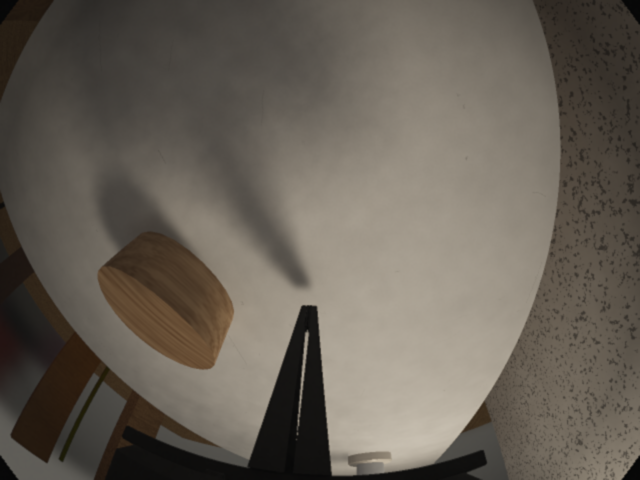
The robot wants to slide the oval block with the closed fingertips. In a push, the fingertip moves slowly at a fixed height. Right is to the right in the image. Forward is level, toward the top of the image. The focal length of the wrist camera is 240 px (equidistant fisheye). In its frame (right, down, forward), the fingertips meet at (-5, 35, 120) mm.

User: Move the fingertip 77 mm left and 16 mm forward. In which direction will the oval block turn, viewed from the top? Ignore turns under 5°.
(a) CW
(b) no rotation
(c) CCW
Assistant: c

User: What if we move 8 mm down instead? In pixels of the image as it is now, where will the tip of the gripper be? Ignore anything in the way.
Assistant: (310, 298)
